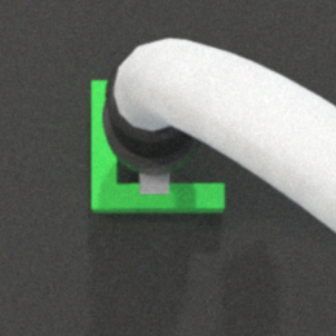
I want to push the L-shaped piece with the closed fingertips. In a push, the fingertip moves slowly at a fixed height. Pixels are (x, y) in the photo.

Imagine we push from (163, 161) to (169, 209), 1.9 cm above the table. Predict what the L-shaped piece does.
It slides, and turns clockwise by about 10° (seen from above).
